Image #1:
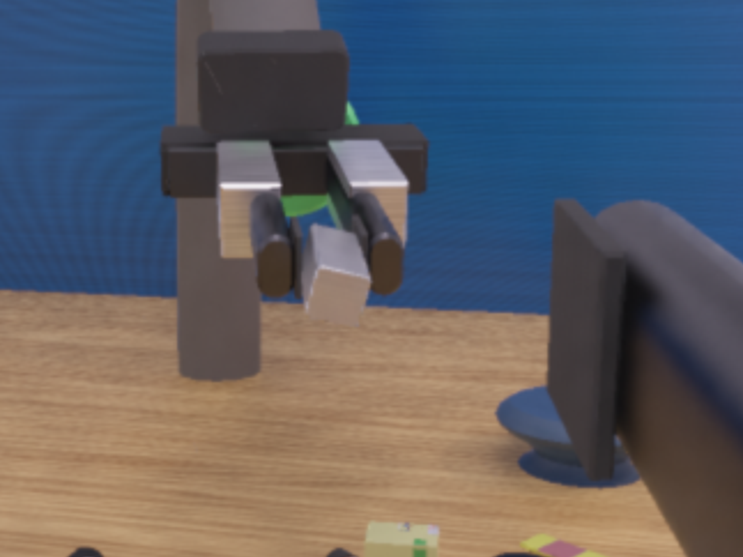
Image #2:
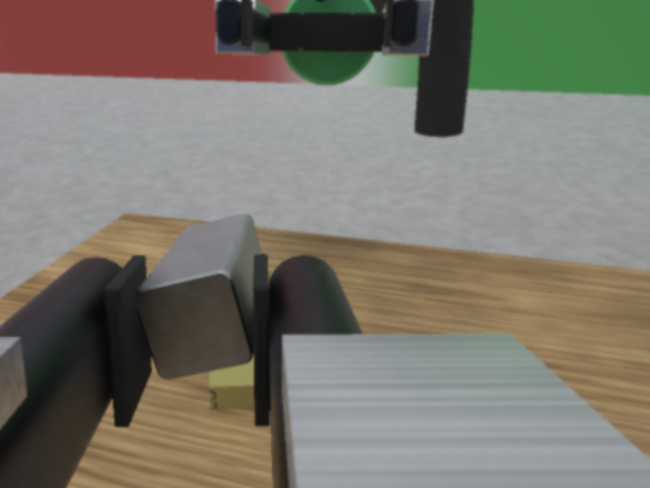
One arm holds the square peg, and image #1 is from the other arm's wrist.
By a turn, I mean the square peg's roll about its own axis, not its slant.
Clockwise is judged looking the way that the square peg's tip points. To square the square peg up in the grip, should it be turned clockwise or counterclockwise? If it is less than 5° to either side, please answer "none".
clockwise
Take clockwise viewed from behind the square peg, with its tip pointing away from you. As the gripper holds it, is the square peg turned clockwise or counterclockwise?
counterclockwise
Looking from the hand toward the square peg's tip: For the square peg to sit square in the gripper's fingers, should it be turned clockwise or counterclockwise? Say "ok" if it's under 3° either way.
clockwise
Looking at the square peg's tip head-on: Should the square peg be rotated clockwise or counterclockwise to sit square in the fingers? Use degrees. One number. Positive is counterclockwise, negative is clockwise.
14
